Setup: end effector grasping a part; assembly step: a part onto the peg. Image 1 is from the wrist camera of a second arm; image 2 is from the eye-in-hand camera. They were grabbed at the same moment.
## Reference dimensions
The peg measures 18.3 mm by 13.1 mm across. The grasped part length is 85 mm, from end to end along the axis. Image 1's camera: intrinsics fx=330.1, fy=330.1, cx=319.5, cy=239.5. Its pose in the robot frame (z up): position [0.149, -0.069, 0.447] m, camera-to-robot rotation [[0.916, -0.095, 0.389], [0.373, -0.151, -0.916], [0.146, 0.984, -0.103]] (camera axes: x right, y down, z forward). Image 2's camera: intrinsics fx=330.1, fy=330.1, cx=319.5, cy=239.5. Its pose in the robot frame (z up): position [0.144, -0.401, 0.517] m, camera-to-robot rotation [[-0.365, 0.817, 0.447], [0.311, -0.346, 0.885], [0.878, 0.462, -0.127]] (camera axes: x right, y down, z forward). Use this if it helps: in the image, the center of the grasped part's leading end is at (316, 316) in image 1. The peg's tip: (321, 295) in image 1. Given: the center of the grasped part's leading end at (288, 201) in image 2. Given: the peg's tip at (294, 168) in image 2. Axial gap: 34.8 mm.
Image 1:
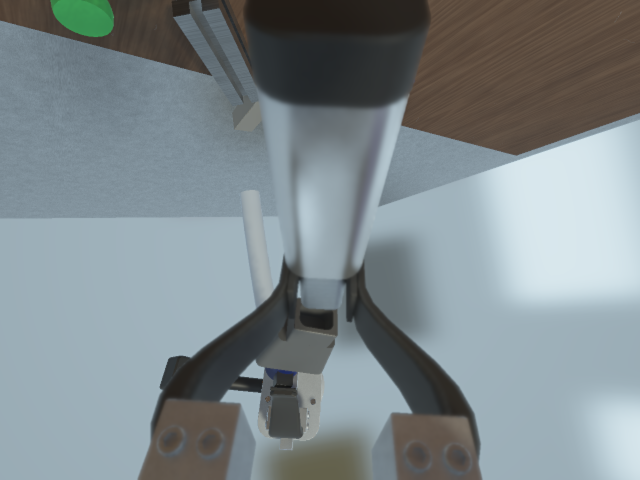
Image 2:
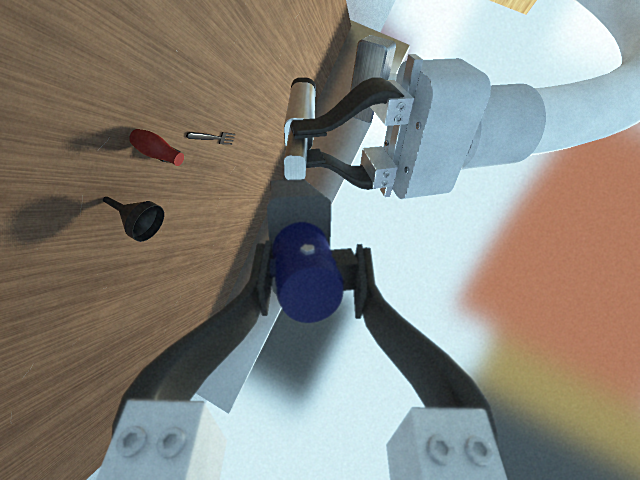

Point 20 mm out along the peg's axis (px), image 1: (321, 309)
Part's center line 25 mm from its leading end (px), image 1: (303, 334)
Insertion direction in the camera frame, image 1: [0.01, -0.51, -0.86]
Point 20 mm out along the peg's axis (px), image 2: (292, 188)
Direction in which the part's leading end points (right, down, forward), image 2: [-0.17, -0.46, 0.87]
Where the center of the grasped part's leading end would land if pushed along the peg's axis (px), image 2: (293, 165)
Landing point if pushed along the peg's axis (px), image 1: (317, 292)

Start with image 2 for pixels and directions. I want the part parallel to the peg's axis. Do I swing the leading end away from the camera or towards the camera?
Towards

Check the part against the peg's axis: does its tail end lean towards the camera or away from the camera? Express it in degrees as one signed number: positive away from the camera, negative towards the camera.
-18.8

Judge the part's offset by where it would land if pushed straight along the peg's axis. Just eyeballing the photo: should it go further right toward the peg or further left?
It should go further right.

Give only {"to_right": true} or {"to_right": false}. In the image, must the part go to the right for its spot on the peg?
{"to_right": true}

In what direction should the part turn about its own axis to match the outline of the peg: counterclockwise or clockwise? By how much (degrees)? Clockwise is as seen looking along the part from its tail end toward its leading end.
0.0°

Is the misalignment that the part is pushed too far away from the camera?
No

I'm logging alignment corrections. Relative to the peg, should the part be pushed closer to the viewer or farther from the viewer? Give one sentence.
It should be pushed farther from the viewer.

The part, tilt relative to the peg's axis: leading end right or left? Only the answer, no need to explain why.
Left

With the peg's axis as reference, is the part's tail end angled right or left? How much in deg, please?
7.6° right

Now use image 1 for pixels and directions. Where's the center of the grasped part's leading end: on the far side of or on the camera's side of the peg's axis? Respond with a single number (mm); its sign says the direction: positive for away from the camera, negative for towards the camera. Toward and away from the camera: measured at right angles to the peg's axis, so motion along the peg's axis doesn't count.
+1

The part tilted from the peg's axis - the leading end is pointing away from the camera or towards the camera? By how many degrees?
9.9° away

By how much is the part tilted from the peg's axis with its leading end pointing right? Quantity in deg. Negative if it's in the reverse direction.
+17.8

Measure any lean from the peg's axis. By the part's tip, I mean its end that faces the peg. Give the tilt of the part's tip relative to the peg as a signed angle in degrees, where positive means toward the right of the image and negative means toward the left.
+17.8°
